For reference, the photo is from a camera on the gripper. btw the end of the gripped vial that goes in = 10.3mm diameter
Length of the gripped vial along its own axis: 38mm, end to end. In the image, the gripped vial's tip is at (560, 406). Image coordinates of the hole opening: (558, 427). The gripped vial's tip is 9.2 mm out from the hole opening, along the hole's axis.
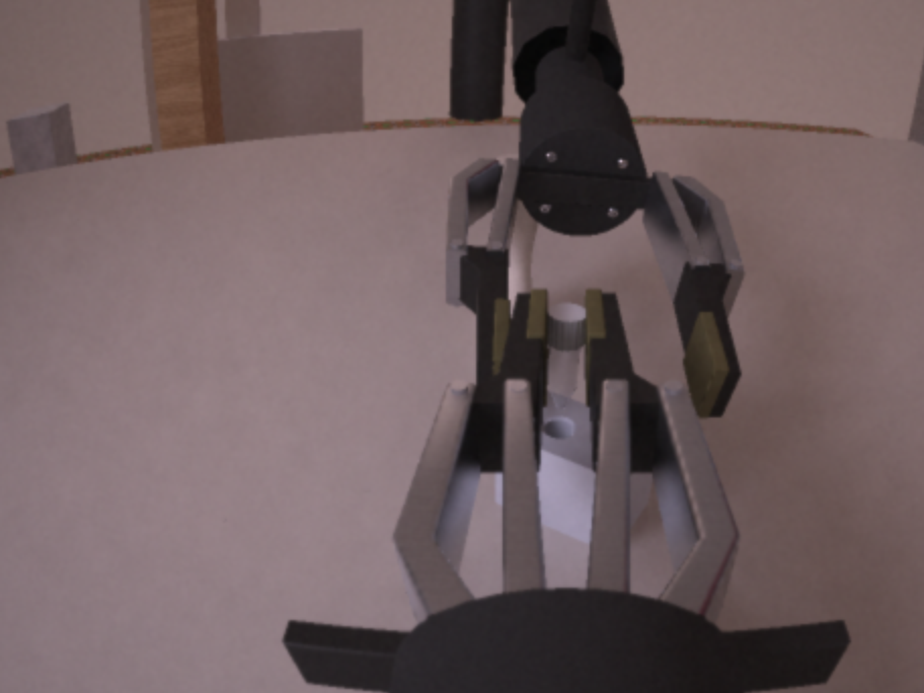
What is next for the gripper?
It's lined up and straight, so push it straight in.
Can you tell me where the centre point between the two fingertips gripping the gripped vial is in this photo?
(566, 323)
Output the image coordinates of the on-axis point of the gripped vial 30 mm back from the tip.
(566, 332)
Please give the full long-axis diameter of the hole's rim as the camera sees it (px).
31 px
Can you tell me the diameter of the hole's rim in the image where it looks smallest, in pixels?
19 px
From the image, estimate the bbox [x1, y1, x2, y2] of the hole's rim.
[543, 417, 574, 436]
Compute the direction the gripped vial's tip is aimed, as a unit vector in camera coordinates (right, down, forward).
[-0.07, 0.87, 0.49]
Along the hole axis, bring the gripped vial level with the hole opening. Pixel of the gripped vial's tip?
(558, 427)
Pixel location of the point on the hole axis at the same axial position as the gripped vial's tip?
(560, 406)
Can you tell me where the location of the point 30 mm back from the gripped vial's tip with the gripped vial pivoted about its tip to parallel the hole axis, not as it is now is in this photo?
(566, 332)
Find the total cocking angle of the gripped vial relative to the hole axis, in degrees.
0 deg
